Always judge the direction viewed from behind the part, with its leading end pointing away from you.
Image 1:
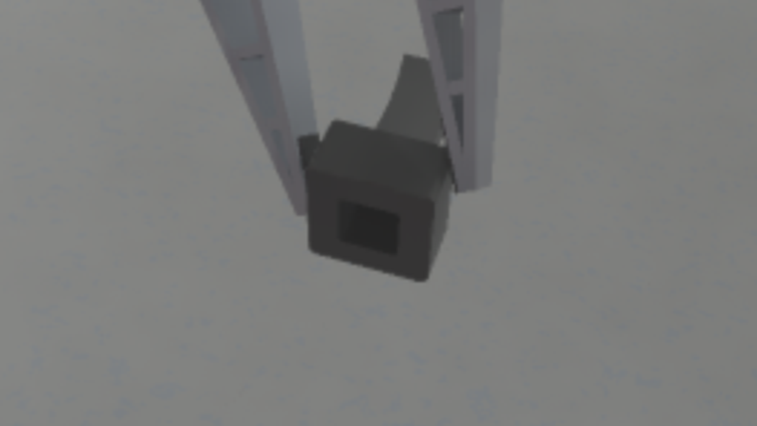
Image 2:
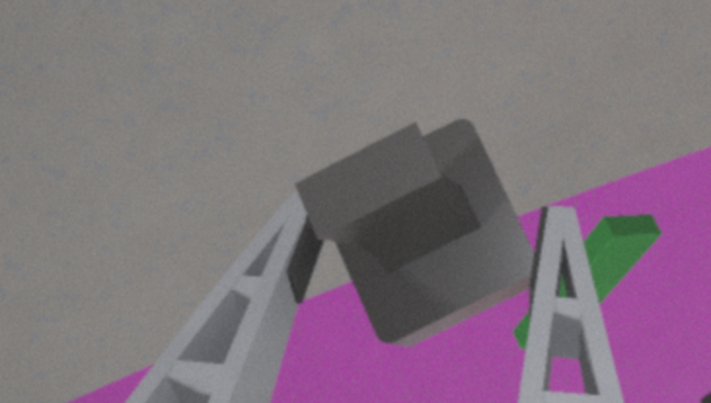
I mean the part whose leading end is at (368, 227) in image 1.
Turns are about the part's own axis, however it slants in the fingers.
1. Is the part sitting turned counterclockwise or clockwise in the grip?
counterclockwise
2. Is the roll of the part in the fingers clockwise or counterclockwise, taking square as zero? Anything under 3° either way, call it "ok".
counterclockwise
